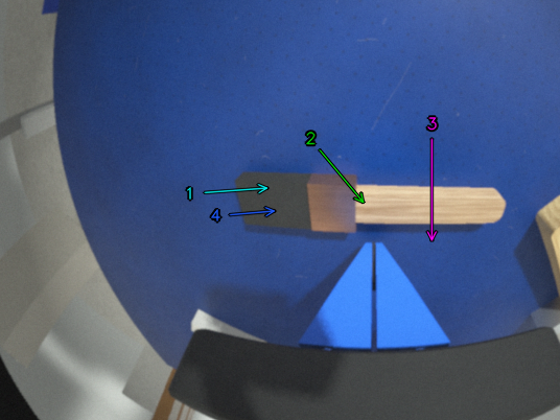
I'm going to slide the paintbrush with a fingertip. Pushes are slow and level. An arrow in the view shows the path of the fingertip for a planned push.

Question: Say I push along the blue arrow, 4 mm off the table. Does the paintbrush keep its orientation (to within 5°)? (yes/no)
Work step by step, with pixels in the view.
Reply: The push goes from [229, 214] to [274, 211].
In the view, it goes mostly right.
The center of mass is at [357, 204].
The push's line passes through the center of mass.
Pushing right, through the center of mass, slides it with almost no turn.
Answer: yes
